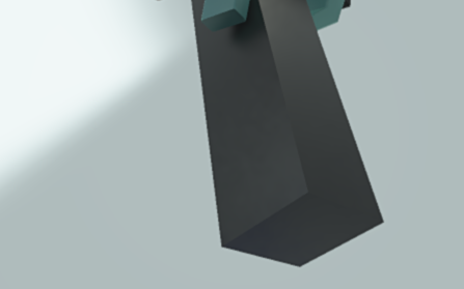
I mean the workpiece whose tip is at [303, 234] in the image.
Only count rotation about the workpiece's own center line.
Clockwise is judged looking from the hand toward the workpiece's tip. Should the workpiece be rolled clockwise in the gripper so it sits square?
No
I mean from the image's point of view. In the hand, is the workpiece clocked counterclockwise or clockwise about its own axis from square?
Counterclockwise
